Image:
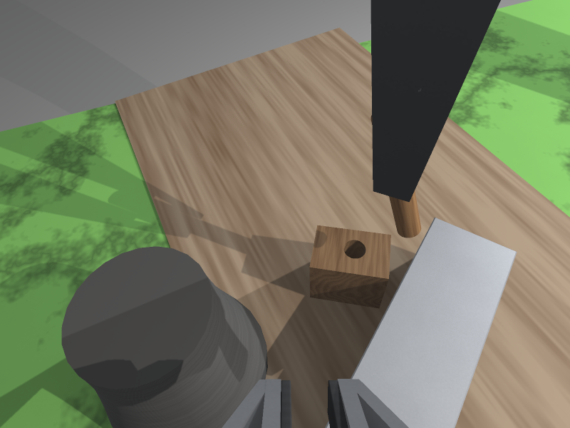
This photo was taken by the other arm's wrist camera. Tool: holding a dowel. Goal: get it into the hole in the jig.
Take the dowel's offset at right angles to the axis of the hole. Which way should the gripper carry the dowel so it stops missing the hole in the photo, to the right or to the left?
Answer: It should carry it to the left.
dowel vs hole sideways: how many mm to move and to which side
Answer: 21.5 mm, left
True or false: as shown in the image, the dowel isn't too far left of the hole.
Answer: True
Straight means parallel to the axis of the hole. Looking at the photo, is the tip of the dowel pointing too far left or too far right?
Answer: It's pointing too far right.
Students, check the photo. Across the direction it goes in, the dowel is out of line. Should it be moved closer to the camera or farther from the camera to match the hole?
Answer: Farther
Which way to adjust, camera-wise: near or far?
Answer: Far.
